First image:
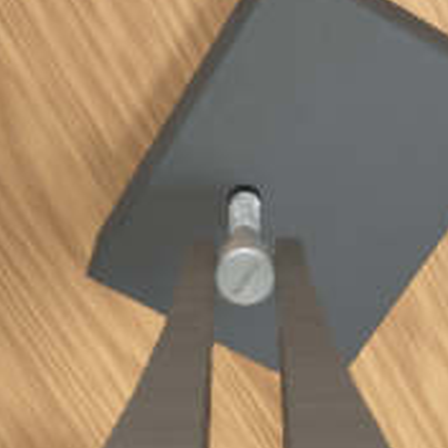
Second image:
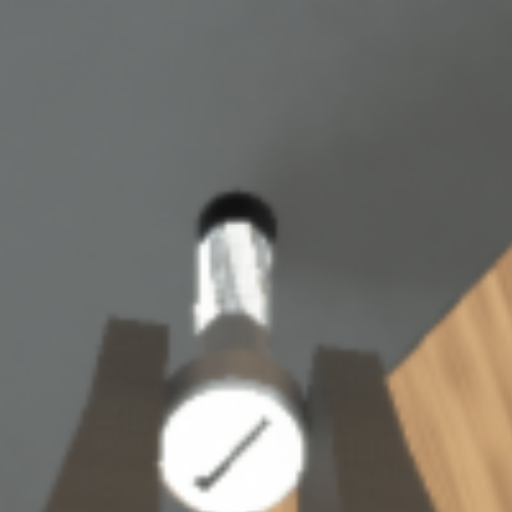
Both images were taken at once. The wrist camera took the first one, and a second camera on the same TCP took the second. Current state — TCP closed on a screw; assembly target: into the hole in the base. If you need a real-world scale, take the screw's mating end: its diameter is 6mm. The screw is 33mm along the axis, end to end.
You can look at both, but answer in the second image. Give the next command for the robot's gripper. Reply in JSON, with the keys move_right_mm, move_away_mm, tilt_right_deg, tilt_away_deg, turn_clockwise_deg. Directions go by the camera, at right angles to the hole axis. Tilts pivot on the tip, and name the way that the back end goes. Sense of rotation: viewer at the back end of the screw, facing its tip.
{"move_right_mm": 0.2, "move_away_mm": -0.5, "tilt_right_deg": 0, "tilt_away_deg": 0, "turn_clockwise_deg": 0}
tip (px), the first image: [245, 204]
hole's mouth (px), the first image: [244, 199]
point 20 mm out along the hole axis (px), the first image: [244, 240]
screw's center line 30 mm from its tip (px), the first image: [245, 270]
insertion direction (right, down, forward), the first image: [-0.01, -0.35, 0.94]
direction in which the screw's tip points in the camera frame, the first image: [-0.01, -0.34, 0.94]
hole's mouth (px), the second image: [237, 227]
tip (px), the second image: [234, 251]
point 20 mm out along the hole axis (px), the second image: [235, 335]
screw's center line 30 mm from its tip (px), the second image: [232, 431]
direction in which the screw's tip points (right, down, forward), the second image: [-0.01, -0.25, 0.97]
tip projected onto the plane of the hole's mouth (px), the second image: [235, 233]
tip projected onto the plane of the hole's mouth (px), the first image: [245, 197]

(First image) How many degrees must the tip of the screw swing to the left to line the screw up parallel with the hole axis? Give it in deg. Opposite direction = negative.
0
